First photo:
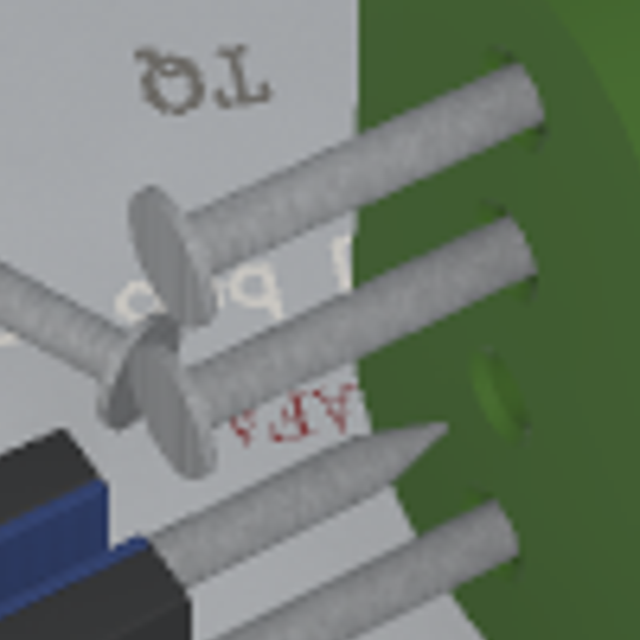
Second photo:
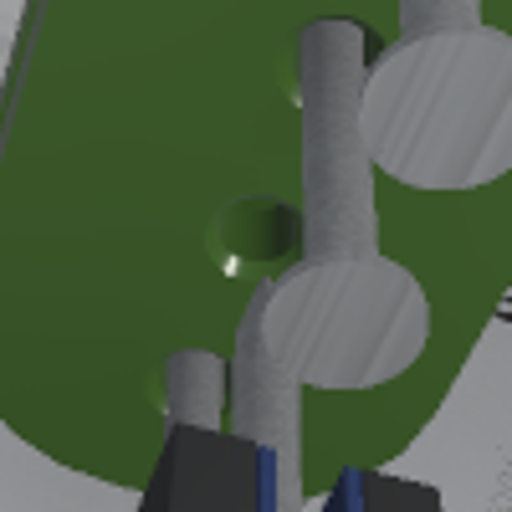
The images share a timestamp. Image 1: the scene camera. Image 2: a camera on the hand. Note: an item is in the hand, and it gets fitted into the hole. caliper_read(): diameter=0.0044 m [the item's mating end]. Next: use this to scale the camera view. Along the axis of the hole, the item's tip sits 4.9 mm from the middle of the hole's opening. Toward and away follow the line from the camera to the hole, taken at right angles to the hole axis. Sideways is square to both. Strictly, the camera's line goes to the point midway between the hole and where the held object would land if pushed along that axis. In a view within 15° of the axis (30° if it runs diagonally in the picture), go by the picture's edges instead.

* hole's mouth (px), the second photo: (257, 238)
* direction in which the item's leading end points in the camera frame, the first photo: [0.83, -0.32, 0.45]
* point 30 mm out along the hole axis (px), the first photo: (132, 577)
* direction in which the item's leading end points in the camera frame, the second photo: [0.00, -0.75, 0.66]
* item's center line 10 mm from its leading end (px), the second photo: (266, 372)
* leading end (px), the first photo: (445, 425)
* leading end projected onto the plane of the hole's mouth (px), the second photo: (265, 236)
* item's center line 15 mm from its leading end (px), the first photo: (262, 516)
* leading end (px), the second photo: (265, 279)
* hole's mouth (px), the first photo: (499, 395)
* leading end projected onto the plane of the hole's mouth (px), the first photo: (503, 397)

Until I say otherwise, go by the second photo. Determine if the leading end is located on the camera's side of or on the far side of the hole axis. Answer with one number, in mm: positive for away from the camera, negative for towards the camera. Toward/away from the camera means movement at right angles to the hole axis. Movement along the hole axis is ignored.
0
